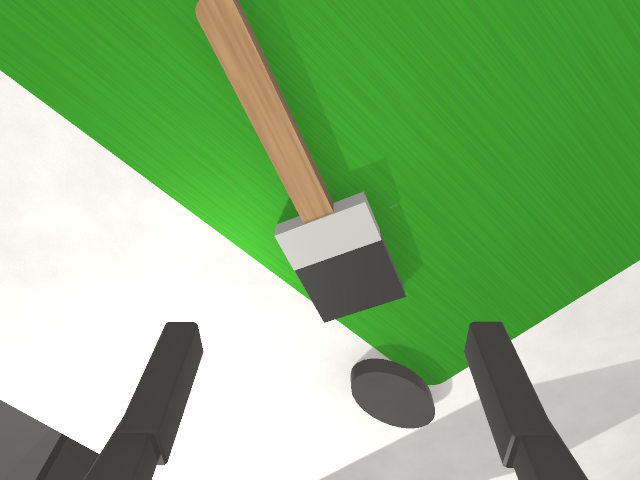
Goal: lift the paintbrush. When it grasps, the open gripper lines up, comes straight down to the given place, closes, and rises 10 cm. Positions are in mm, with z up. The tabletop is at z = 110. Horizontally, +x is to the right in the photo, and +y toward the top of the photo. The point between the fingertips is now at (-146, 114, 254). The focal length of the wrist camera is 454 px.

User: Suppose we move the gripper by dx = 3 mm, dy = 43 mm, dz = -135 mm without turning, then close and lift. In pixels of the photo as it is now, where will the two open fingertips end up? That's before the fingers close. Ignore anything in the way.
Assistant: (264, 65) and (413, 62)

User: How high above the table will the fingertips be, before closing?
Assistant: 9 mm

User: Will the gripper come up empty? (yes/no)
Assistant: yes
